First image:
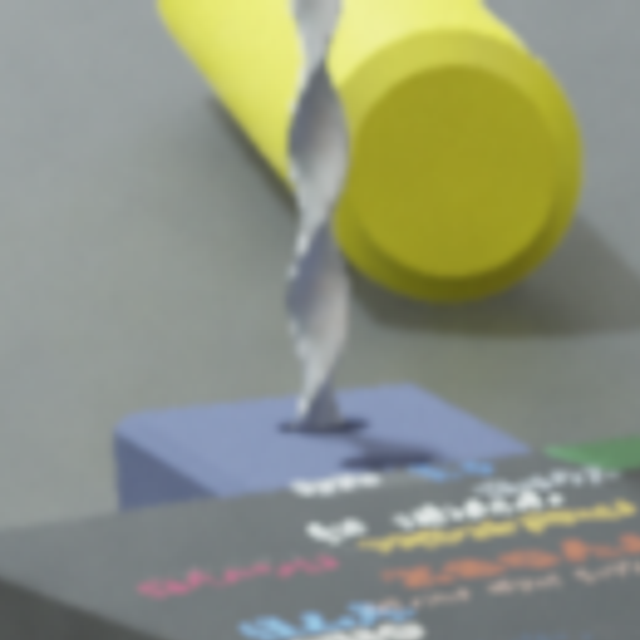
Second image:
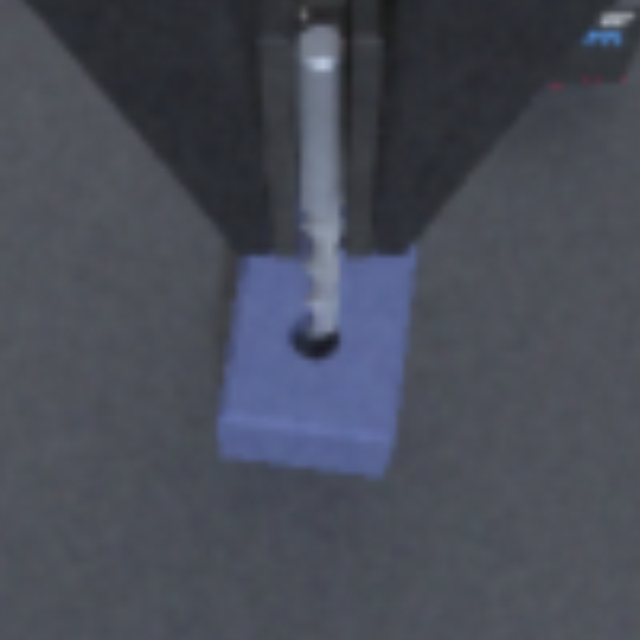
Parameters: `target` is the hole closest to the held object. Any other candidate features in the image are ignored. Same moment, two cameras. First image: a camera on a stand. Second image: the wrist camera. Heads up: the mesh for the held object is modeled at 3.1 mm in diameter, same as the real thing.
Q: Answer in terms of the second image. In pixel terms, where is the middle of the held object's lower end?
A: (321, 328)
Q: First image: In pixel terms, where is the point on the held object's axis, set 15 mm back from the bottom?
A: (316, 114)
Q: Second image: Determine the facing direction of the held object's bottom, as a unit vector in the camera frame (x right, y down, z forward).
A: [0.00, 0.36, 0.93]
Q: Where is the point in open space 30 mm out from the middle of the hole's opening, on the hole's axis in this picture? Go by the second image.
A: (331, 208)
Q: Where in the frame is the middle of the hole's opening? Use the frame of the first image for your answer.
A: (324, 425)
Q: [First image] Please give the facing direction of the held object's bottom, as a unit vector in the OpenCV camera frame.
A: [-0.02, 0.93, 0.37]
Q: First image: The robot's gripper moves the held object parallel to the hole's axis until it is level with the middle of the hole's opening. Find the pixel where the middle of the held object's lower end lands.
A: (319, 428)
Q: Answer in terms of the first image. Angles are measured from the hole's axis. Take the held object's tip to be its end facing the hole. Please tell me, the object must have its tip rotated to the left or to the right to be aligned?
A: To the right.
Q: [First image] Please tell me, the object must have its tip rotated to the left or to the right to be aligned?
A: To the right.
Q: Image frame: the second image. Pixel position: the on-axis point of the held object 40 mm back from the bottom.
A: (321, 115)
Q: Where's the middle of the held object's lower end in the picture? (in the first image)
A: (318, 424)
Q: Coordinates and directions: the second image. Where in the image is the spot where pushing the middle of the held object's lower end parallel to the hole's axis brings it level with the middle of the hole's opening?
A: (321, 329)
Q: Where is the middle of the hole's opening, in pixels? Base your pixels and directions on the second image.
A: (315, 335)
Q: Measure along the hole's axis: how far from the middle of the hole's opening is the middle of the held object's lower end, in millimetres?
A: 0.2 mm
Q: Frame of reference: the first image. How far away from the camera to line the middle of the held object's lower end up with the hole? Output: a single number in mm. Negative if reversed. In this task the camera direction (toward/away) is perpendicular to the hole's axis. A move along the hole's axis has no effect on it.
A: 0.8
